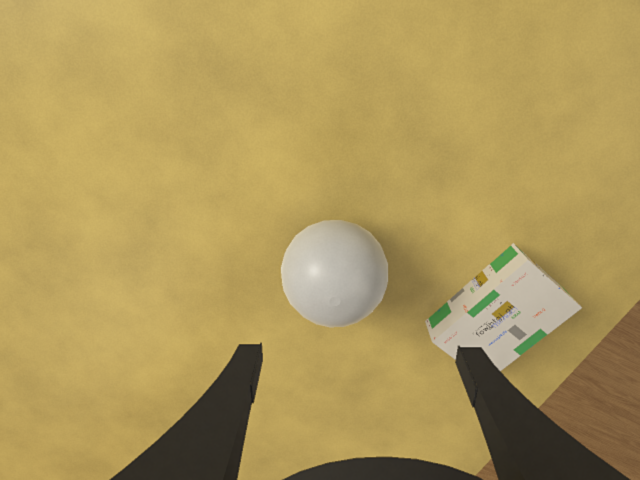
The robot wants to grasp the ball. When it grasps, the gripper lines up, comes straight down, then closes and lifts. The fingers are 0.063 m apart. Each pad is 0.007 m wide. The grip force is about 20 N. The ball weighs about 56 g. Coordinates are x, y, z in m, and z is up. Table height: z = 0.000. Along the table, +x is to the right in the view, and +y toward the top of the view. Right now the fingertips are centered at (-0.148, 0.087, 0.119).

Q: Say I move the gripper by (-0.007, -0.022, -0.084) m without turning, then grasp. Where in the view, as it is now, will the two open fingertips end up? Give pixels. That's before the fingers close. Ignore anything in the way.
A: (274, 282) and (396, 283)

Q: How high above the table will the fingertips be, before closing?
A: 0.035 m

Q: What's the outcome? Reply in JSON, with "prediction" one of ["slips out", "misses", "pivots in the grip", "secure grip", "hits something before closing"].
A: {"prediction": "secure grip"}

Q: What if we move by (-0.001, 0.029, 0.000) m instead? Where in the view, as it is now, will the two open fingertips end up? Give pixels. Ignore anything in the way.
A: (254, 271) and (465, 273)

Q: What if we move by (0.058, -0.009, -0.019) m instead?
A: (427, 339) and (599, 341)
